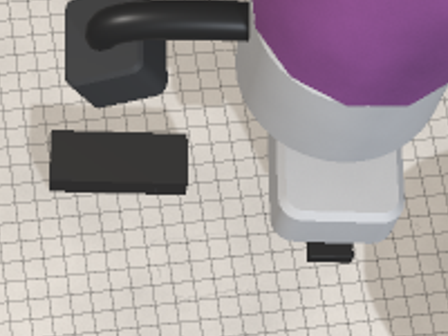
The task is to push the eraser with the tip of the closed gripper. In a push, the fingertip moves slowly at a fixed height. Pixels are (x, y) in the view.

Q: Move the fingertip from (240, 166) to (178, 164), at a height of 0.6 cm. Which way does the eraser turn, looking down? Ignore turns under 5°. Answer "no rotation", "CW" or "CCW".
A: no rotation
